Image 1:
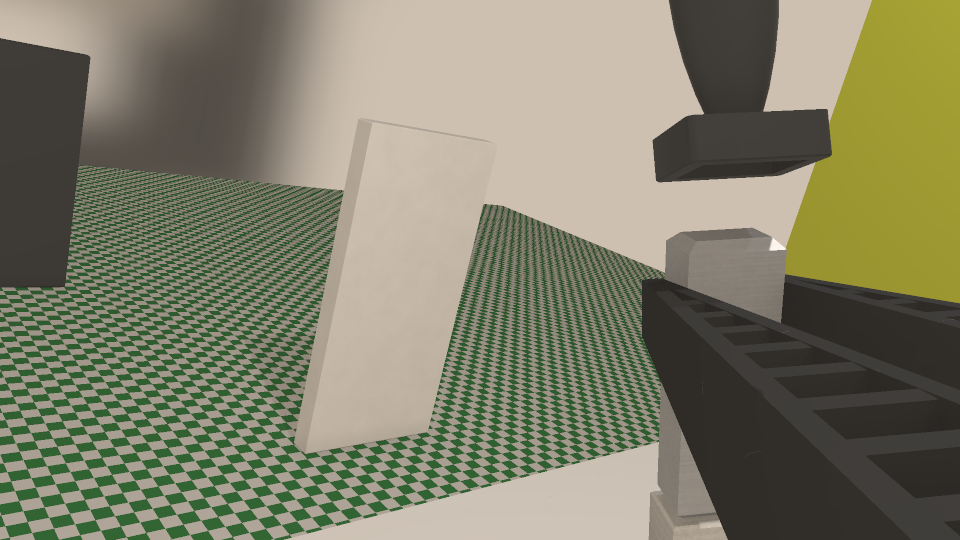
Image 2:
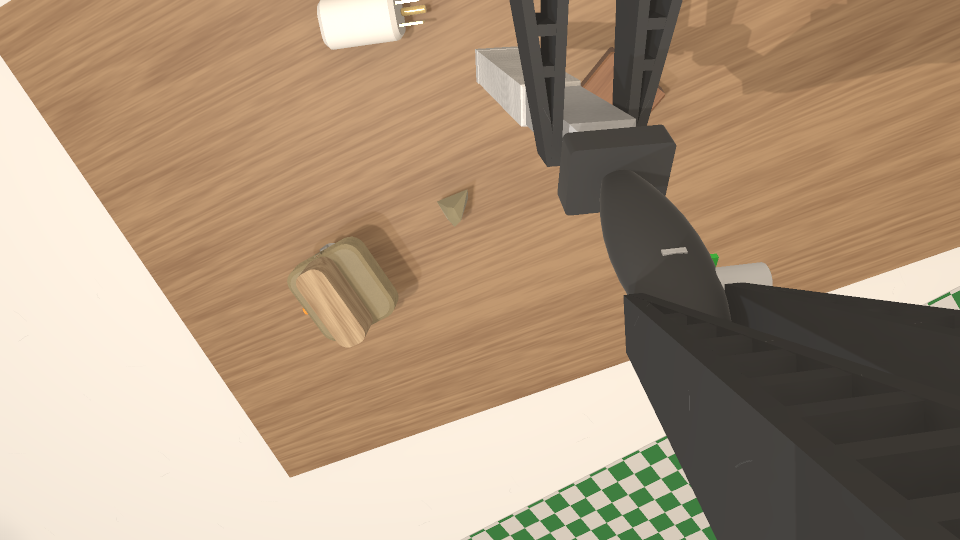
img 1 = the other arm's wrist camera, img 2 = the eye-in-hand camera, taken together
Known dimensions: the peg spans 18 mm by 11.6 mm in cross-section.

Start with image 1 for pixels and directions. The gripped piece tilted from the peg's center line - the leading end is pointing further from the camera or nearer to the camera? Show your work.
If it were straight, the gripped piece would be seen about 81° from end-on
It's seen about 99° from end-on
Its tail end leans 99 - 81 = 18° further from the camera, so its leading end points nearer to the camera
Answer: nearer

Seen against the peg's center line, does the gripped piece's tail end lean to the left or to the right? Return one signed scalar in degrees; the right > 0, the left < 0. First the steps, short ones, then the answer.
Leading end at [739, 169]
20 mm back along its center line: [729, 61]
If it were straight, that would be at [746, 54]
The difference has a component of 17.0 px to the left
At about 5.93 px/mm, that's 17.0 / 5.93 = 2.9 mm
Its tail end leans asin(2.9 / 20) = 8° that way, so its leading end points to the right
Answer: -8

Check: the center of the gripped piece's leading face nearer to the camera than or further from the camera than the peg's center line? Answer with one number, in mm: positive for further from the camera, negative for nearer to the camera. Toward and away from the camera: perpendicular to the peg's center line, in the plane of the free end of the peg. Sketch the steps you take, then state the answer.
Image 1: leading end at [739, 169], peg at [725, 234]
Image 2: leading end at [609, 160], peg at [604, 145]
Let g be the gap along the axis, d the offset away from image 1's camera, and s the offset to the right in image 1
s ≈ 1.8 mm
In image 1 it looks 11.7 mm out along the axis: 0.97 g + 0.23 d = 11.7
In image 2 it looks 2.3 mm across the axis (down is positive): 0.97 d + 0.25 s = 2.3
Solving: g = 11.6 mm, d = 1.9 mm
Answer: 1.9

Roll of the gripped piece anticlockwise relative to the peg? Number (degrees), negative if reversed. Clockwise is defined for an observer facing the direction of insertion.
1

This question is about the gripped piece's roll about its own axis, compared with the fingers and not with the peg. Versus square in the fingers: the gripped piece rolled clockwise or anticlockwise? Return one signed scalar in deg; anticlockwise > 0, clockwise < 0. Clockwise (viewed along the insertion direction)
0
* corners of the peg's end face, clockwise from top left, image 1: [680, 231], [752, 227], [771, 236], [696, 241]
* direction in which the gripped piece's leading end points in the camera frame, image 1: [0.07, 1.00, -0.06]
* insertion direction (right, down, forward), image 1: [0.03, 0.96, 0.28]
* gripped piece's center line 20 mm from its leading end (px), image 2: [635, 210]
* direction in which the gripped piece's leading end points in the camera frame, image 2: [-0.17, -0.67, 0.72]
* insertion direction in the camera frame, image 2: [-0.16, -0.39, 0.91]
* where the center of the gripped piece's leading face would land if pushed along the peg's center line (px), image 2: [595, 149]
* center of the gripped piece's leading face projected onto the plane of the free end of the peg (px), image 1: [735, 232]
